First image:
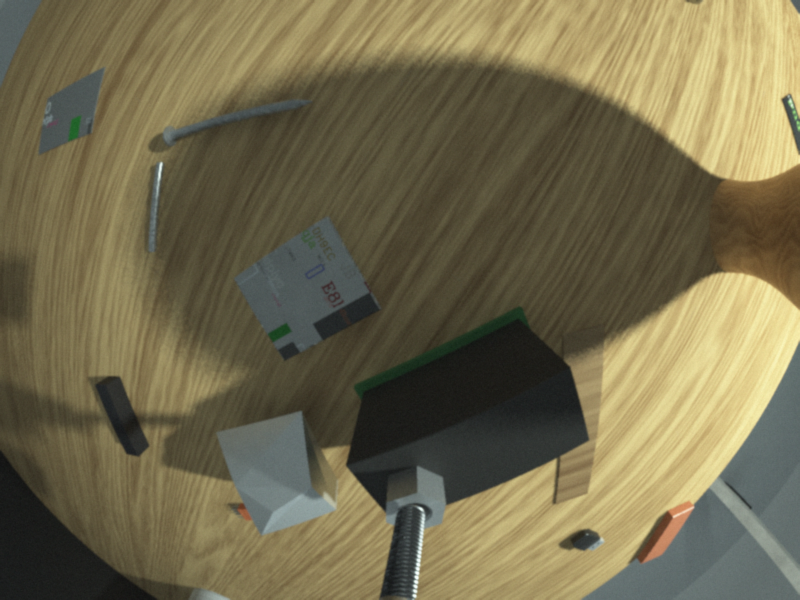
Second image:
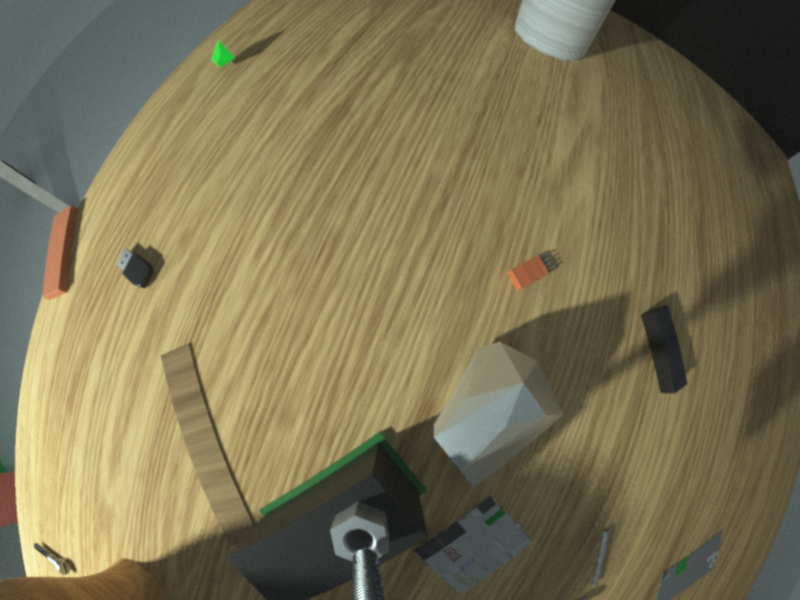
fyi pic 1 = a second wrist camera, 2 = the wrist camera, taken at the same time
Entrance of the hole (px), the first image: (415, 513)
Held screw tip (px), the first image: (411, 512)
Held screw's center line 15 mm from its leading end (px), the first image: (404, 555)
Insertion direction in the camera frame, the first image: [0.02, -0.23, 0.97]
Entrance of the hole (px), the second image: (359, 541)
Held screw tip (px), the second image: (365, 557)
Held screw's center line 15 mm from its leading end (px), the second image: (367, 585)
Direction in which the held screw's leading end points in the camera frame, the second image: [-0.13, 0.20, 0.97]
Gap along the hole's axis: 3 mm
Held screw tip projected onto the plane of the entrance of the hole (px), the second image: (366, 552)
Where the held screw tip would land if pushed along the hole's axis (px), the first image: (411, 504)
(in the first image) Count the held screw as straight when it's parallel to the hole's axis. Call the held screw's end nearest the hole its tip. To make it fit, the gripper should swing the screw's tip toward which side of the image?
Left
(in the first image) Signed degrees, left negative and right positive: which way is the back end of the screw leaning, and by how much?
-6°
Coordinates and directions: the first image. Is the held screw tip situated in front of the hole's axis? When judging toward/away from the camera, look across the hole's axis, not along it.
Yes
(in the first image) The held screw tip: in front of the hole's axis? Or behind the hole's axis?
In front
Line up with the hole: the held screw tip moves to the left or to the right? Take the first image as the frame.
Right
